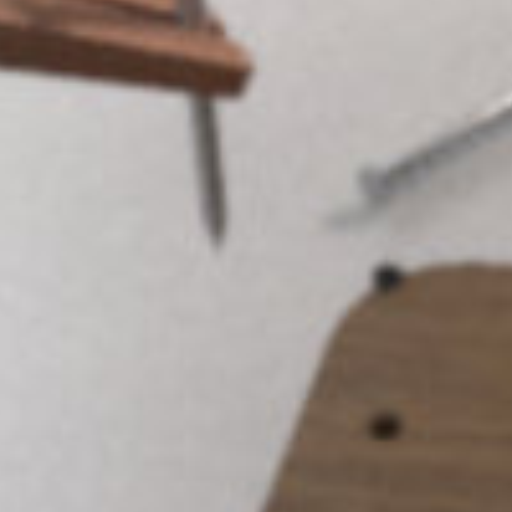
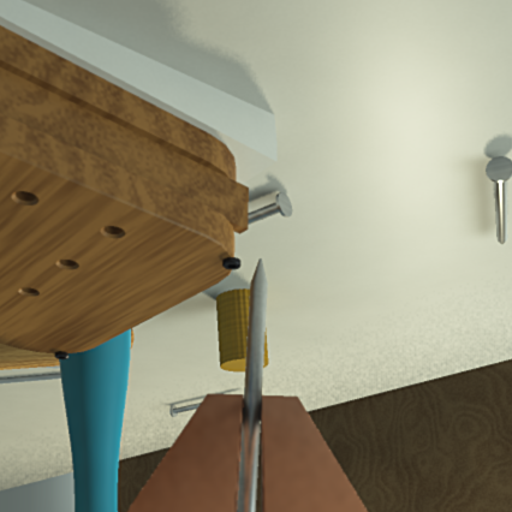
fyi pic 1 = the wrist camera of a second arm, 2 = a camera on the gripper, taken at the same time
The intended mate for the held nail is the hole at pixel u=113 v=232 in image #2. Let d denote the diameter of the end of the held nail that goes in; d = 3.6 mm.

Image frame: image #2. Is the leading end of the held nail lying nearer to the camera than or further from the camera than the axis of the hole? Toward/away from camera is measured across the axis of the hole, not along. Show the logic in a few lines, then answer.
Image #2: tip at [260, 259], hole at [113, 232]
Image #1: tip at [218, 251], hole at [384, 426]
Let g be the gap along the axis, d the offset away from image #2's camera, and s the offset to the right in image #2
s ≈ 31.9 mm
In image #2 it looks 2.2 mm out along the axis: 0.87 g + 0.48 d - 0.05 s = 2.2
In image #1 it looks -17.4 mm across the axis (right is positive): 0.98 d - 0.21 s = -17.4
Solving: g = 10.4 mm, d = -10.9 mm
Answer: nearer
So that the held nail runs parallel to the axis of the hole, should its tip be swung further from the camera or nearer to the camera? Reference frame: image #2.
further
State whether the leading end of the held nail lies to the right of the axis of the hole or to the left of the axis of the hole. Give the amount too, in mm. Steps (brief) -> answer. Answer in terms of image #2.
Tip at [260, 259], hole at [113, 232]
Gap along the axis ≈ 10.4 mm
Pushed straight in, it lands at [260, 215]
Its miss has a component of 146.8 px to the right
Scale that way ≈ 4.6 px/mm
Offset = 146.8 / 4.6 = 31.9 mm
Answer: right, 31.9 mm
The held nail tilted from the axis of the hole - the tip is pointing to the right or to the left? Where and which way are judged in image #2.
right
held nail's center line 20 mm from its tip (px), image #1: [204, 124]
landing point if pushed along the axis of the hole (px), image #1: [234, 309]
